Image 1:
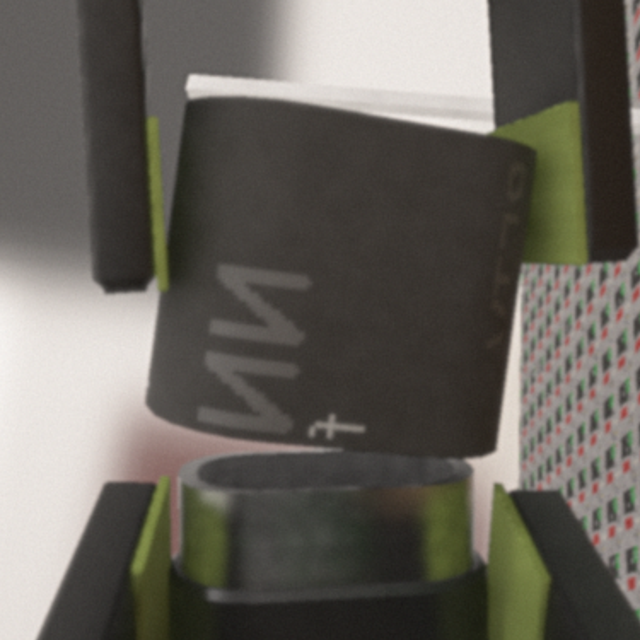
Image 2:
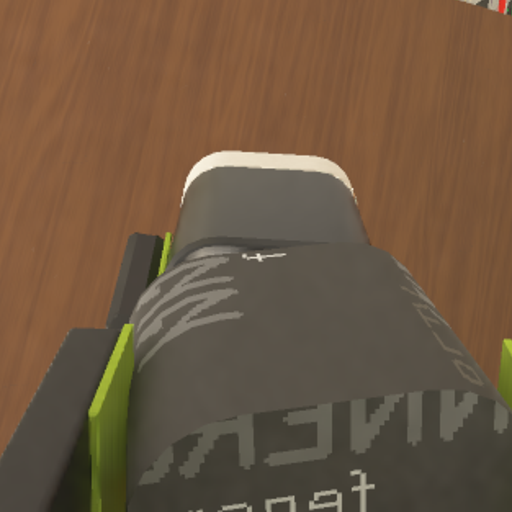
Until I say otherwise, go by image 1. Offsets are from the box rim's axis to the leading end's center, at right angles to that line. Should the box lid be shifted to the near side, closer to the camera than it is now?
Yes

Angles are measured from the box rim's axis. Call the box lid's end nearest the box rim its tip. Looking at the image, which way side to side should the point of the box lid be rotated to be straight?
Right

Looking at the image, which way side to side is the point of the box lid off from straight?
Left
